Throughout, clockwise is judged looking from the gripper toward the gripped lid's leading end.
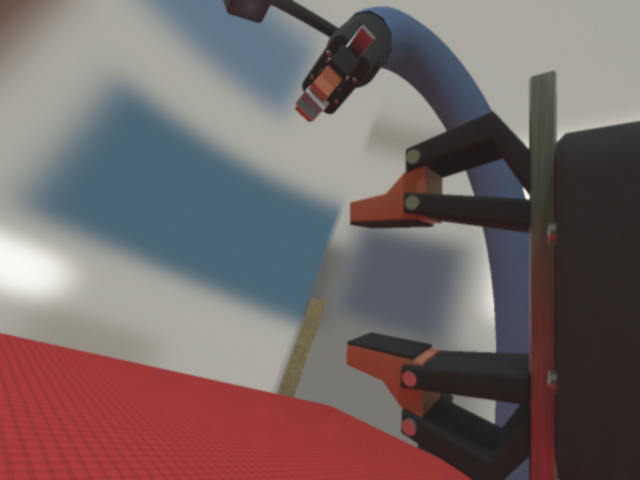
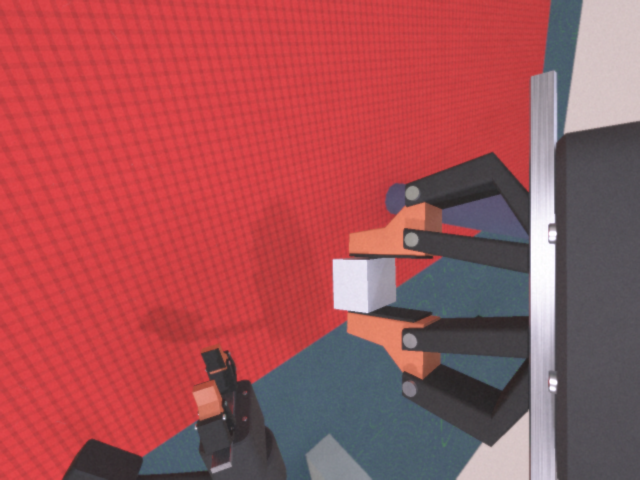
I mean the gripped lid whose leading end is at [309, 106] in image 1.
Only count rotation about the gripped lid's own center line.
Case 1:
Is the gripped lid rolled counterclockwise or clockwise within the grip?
Counterclockwise
